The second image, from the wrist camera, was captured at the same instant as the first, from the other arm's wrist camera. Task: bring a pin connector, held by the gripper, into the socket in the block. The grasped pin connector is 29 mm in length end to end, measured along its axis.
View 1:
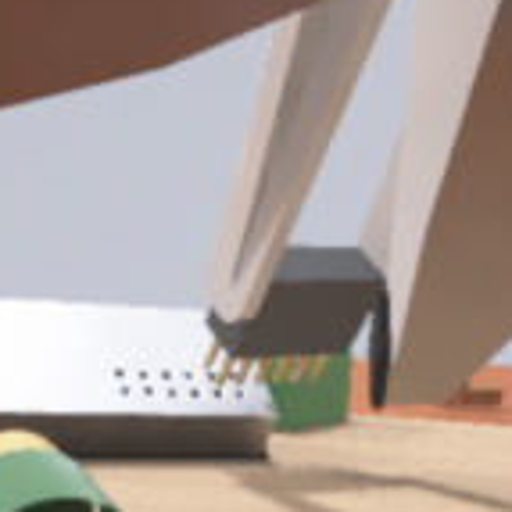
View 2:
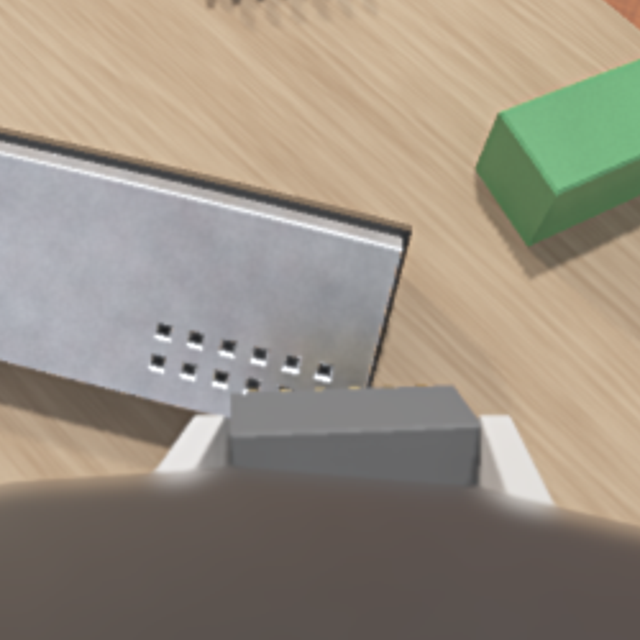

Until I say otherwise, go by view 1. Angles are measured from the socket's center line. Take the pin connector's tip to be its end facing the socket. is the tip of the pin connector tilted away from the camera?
no

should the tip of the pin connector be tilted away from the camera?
yes

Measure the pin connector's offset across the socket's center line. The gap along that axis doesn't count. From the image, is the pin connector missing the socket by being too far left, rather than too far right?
No

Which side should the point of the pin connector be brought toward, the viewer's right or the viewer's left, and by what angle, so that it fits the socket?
The viewer's right, 5°

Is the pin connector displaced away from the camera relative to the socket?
Yes

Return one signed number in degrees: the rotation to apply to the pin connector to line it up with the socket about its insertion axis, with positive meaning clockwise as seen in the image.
14
